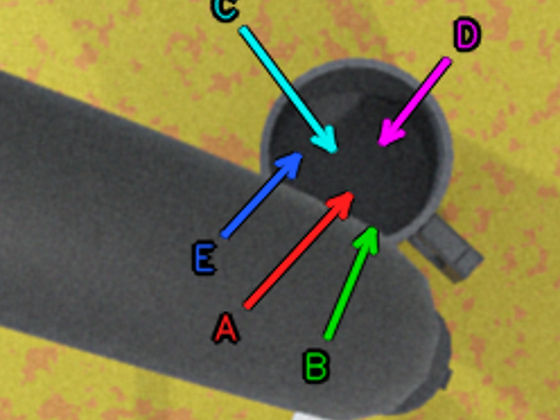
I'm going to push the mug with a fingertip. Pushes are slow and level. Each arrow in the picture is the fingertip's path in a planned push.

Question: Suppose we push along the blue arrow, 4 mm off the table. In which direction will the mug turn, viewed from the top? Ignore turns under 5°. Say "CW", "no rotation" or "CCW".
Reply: CW
